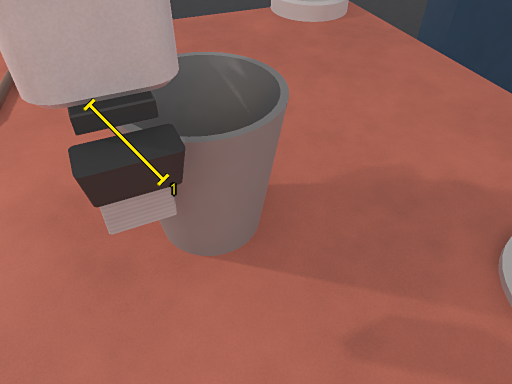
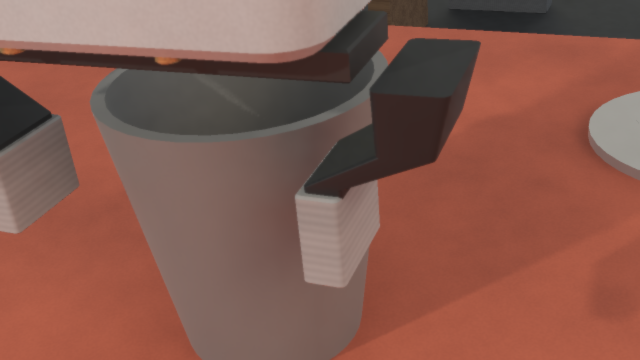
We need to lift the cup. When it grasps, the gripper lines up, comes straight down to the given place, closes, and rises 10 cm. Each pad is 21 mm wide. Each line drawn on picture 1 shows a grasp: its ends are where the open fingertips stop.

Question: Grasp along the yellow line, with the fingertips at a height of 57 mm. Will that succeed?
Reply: No.
